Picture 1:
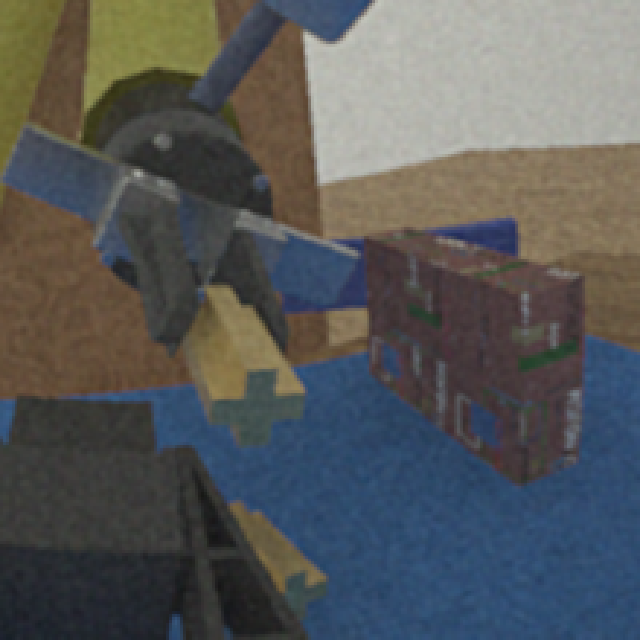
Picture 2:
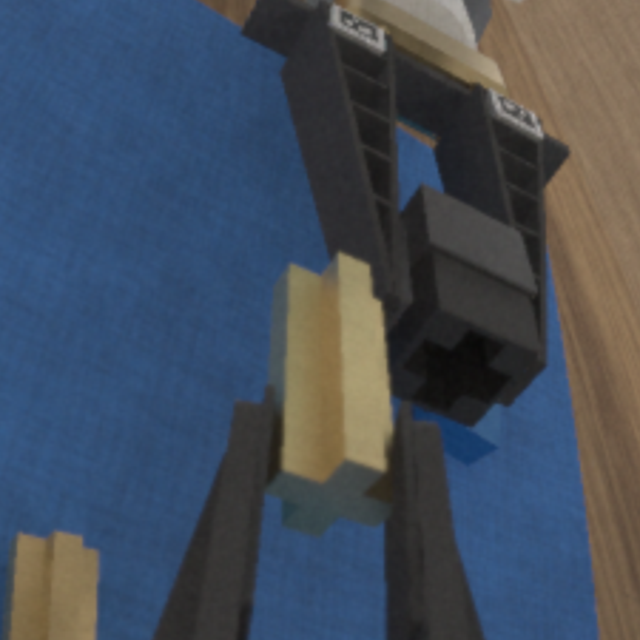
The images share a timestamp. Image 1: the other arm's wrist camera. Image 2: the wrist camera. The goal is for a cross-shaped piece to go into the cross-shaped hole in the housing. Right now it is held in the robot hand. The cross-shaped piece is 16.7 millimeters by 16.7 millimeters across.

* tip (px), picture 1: (258, 409)
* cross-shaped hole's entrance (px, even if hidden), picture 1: (81, 448)
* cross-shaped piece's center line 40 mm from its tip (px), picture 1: (214, 320)
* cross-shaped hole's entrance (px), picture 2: (457, 372)
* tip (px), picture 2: (327, 294)
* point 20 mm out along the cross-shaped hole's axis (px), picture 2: (468, 454)
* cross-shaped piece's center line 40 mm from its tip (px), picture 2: (331, 497)
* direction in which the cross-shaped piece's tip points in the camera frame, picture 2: [0.00, -0.58, 0.81]
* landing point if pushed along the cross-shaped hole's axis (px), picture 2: (328, 280)
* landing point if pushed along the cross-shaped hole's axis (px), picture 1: (262, 420)
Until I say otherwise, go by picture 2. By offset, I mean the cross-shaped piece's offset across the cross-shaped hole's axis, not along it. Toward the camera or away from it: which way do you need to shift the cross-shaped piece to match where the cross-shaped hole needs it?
Away
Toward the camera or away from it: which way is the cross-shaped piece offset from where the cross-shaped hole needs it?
Toward
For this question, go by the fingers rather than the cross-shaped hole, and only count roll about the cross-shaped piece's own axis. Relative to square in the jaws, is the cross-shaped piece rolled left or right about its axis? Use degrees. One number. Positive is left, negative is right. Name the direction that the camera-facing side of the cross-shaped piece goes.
-22
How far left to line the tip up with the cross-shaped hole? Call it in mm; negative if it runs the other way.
-21.2
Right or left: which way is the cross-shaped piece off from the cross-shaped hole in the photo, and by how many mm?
Left, 21.2 mm
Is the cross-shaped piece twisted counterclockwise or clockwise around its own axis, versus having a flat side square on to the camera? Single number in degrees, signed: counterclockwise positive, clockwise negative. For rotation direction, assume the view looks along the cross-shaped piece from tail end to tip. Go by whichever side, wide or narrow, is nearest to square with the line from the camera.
-30
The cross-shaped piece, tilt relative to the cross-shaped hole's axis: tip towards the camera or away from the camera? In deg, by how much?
towards, 3 degrees
